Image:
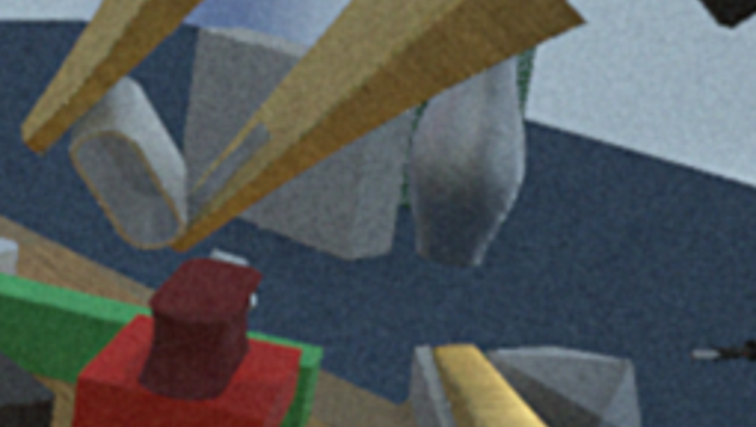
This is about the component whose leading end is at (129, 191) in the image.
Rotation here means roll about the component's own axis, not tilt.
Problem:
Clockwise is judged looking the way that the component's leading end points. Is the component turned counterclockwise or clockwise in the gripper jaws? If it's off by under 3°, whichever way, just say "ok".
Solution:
Counterclockwise
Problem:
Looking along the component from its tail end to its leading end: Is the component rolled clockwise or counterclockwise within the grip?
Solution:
Counterclockwise
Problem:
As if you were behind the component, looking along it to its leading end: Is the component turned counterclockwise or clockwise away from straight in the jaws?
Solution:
Counterclockwise
